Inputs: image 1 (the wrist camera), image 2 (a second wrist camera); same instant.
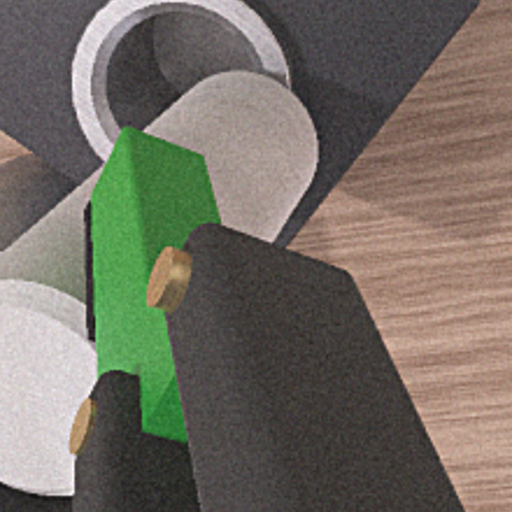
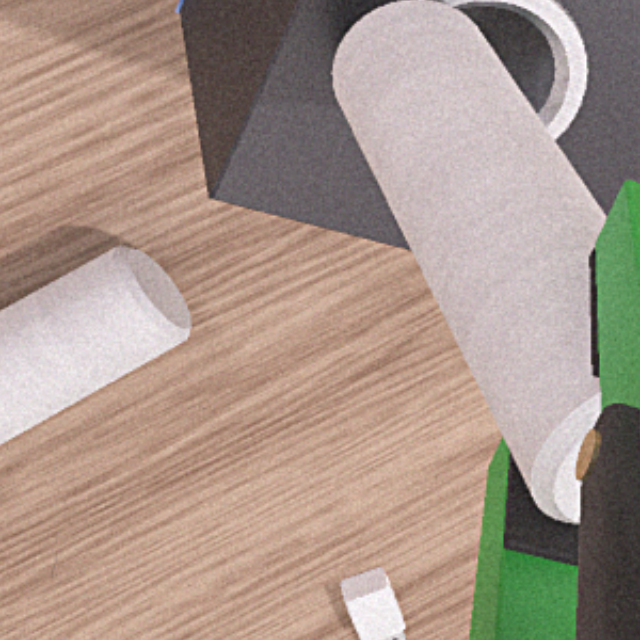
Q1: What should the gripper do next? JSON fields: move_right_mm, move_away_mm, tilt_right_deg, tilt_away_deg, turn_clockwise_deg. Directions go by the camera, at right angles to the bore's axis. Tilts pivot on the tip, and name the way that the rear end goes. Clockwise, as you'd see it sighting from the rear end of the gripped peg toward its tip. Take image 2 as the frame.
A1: {"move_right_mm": 10.0, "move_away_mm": 9.3, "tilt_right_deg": -5, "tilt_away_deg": -2, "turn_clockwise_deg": 0}
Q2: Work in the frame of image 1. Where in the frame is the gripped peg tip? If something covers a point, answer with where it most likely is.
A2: [246, 143]
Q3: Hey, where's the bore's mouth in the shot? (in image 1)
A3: [179, 94]
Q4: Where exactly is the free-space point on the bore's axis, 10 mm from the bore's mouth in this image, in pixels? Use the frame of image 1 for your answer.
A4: [165, 111]
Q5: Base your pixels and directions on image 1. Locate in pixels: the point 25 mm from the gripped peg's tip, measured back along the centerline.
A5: [203, 192]
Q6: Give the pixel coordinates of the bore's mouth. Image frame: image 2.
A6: [483, 83]
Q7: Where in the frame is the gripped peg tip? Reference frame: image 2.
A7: [409, 66]
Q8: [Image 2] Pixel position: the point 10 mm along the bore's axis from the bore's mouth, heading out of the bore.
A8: [498, 115]
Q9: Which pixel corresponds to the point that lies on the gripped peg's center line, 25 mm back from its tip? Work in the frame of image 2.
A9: [459, 152]
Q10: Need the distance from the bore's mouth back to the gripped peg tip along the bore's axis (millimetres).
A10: 2.4 mm
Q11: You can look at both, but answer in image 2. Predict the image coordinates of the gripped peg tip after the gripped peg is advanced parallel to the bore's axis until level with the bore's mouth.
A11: [406, 58]
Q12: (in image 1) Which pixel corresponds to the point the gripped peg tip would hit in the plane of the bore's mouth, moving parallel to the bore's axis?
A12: [248, 138]
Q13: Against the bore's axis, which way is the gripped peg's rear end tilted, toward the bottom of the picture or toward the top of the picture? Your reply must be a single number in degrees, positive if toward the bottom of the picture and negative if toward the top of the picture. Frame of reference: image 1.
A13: -1
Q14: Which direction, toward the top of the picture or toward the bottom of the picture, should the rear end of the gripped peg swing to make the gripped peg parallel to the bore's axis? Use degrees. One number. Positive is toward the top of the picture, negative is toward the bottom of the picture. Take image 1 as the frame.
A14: -1
